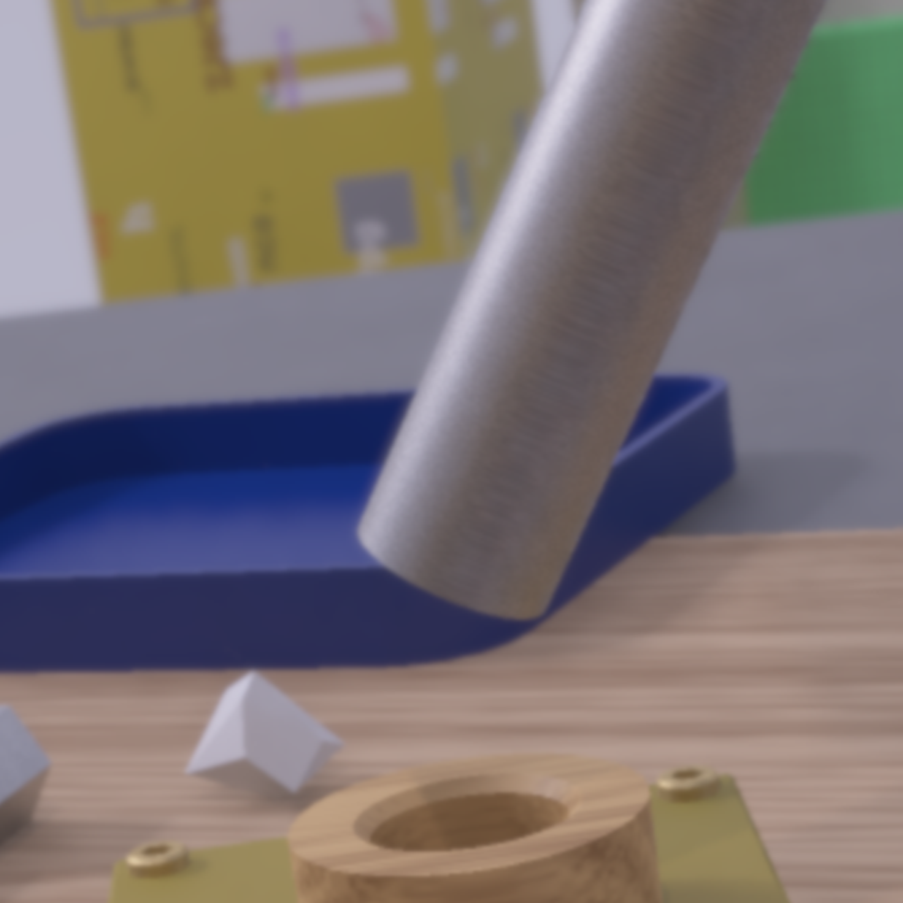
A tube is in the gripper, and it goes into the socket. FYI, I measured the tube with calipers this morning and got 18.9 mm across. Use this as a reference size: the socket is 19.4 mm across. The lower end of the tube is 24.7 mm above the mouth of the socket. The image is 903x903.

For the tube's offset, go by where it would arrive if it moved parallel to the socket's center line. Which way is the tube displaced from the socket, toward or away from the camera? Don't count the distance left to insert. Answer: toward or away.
toward
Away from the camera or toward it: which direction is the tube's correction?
Away from the camera.
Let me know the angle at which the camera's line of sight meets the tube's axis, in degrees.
73
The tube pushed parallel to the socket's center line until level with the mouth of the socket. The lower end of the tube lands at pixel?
(486, 819)
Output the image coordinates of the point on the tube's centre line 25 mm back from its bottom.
(561, 321)
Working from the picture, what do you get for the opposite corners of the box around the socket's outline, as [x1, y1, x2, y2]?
[368, 778, 567, 846]
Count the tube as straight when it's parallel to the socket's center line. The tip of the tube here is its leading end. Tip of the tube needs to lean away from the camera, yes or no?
No
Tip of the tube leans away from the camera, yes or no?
Yes
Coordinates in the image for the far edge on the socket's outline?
(463, 781)
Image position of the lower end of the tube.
(452, 567)
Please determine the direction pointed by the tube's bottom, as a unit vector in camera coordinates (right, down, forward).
[-0.37, 0.83, 0.41]
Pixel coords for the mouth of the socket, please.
(467, 811)
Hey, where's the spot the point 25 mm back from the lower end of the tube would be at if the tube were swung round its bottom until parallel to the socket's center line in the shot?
(415, 298)
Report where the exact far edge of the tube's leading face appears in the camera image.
(452, 535)
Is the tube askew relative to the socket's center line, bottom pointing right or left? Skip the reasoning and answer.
left
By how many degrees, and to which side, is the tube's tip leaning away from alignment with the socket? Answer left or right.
30 degrees, left
